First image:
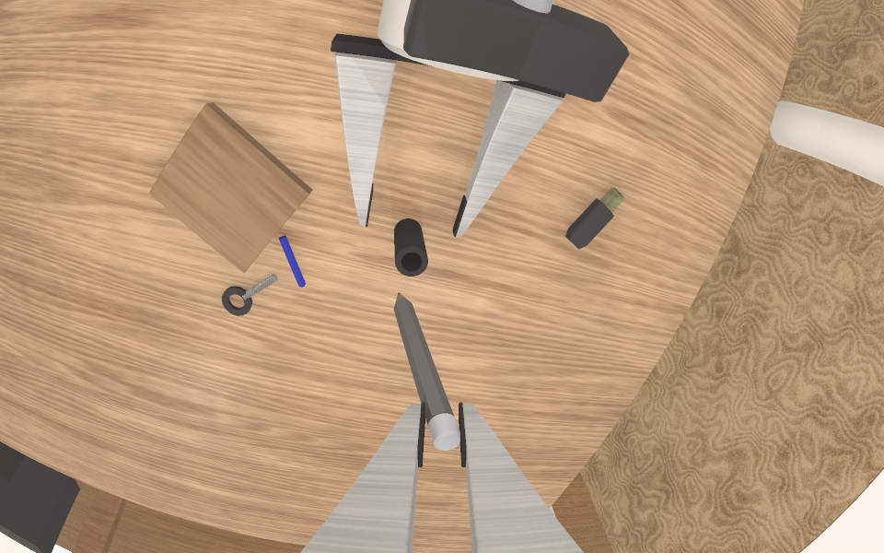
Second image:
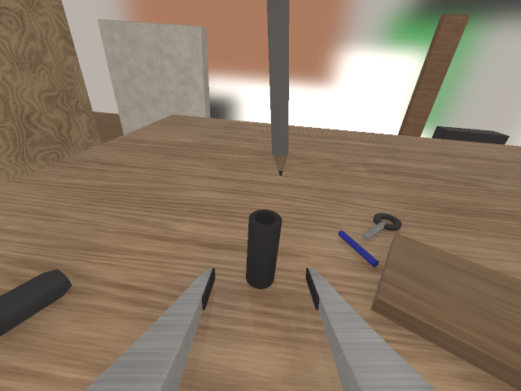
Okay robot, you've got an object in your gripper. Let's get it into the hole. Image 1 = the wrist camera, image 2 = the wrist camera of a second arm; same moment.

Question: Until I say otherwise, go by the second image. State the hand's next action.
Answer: Swing the object's back end 7° right and 2° farther from the camera, pivoting on its leading end. Move the object 6.0 mm left and 9.2 mm closer to the camera. Then guide it straight in.

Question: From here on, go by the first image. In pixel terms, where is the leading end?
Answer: (398, 293)

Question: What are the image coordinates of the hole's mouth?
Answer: (411, 262)

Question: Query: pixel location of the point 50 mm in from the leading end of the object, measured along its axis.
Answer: (416, 347)

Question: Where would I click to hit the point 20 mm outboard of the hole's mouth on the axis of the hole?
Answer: (413, 277)

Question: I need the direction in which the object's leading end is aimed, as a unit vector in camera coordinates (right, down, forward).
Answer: [-0.24, -0.44, 0.86]

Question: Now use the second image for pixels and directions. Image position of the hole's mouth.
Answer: (265, 218)

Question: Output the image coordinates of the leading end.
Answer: (280, 175)

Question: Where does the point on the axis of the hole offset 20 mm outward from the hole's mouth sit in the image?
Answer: (268, 188)

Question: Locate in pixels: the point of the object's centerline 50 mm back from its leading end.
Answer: (279, 76)

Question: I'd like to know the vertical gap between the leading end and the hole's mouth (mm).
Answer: 23.9 mm

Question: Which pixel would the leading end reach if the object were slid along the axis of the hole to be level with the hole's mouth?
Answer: (276, 210)

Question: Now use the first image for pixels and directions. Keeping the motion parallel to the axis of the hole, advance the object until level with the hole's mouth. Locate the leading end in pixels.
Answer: (397, 273)
